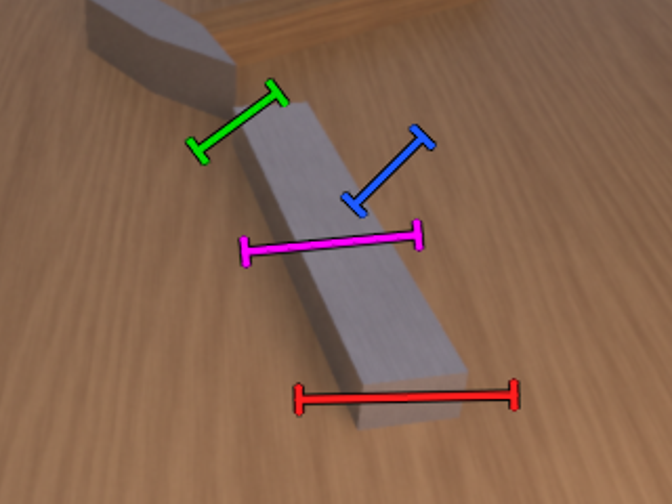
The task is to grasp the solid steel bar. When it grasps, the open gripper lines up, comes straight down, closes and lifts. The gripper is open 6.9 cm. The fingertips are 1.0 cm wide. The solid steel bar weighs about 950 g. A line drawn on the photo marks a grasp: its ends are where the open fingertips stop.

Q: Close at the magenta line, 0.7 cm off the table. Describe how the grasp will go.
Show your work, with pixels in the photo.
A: Open fingertips: [245, 251] and [418, 234]
Way in: clear.
The fingers overlap it by 1.2 cm from their tips.
Width at the pads: 3.3 cm
Once gripped, the pads press on it head-on.
Weight: about 950 g
Center of mass: [327, 236], 0.1 cm horizontally from the middle of where it's gripped
The pads can hold that.
Answer: It's held firmly, and lifts cleanly.
